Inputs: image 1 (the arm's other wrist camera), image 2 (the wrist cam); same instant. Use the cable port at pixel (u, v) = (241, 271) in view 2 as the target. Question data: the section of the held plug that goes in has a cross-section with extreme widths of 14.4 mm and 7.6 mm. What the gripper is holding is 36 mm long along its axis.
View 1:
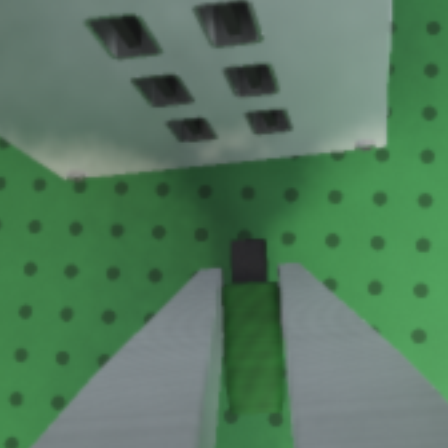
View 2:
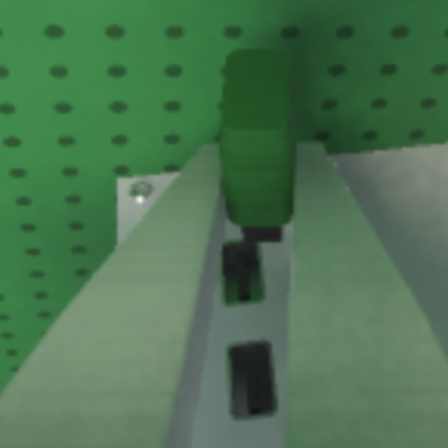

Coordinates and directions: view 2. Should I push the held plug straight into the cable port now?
Not yet. Turn the held plug 7 degrees anticlockwise, as seen from its rear end. Move the held plug 5.9 mm to the left and 3.7 mm further from the camera. Then slide it straight in.
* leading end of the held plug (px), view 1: (249, 245)
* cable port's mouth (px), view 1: (269, 121)
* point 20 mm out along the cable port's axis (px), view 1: (275, 208)
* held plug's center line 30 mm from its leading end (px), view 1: (256, 384)
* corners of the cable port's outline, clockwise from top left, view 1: (246, 112), (282, 108), (289, 130), (256, 133)
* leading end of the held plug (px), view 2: (263, 210)
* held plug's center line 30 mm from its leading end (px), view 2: (257, 111)
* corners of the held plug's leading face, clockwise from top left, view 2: (245, 179), (284, 179), (283, 243), (242, 243)
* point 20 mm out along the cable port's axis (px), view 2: (234, 221)
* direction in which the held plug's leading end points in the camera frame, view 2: [-0.01, 0.64, 0.77]
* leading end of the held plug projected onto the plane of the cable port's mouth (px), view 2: (270, 282)
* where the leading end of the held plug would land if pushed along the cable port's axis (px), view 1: (240, 119)
